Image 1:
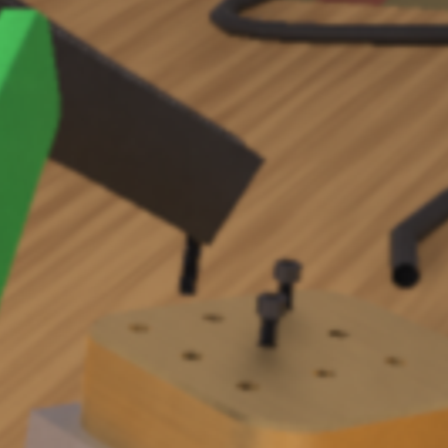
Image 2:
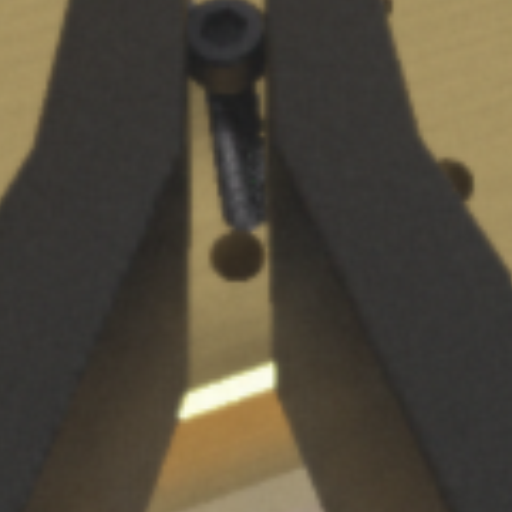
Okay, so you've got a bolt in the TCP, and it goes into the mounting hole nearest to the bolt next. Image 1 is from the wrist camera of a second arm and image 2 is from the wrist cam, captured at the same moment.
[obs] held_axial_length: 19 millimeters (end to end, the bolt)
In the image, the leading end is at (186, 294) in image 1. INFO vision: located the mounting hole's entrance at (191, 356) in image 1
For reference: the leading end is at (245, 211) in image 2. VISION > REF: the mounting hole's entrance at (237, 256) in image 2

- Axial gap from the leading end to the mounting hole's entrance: 9.8 mm
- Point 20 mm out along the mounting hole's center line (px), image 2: (230, 96)

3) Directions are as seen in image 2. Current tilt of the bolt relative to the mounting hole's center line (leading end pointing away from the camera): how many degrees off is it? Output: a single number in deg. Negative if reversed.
-3

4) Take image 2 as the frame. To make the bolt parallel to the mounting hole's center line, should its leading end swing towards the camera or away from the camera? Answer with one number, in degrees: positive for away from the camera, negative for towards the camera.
3
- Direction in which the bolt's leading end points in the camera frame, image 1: [-0.16, 0.98, 0.15]
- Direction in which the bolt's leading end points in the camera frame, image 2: [0.02, 0.62, 0.78]

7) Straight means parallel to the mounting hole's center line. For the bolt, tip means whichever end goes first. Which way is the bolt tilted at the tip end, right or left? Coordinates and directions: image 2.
Right

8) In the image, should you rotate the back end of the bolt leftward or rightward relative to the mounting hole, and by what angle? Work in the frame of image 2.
Rightward, 2°
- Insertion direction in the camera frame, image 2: [-0.03, 0.58, 0.82]
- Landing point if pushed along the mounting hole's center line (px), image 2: (248, 284)
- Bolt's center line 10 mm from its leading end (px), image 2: (234, 120)

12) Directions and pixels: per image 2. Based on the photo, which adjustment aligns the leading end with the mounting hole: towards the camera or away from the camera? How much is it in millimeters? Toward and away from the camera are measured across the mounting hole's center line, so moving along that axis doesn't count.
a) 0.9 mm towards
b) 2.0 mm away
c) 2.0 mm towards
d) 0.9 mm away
b

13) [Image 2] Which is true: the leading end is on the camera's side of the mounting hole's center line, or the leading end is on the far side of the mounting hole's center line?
Camera's side
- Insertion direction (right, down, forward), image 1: [-0.12, 0.97, 0.21]
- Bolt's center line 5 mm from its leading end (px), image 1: (191, 260)
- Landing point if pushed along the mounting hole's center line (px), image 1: (180, 358)

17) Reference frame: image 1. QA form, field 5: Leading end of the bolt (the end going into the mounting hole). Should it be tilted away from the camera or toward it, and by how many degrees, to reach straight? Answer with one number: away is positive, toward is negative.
3°

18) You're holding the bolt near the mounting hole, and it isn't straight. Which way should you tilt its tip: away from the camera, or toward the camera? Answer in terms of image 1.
away
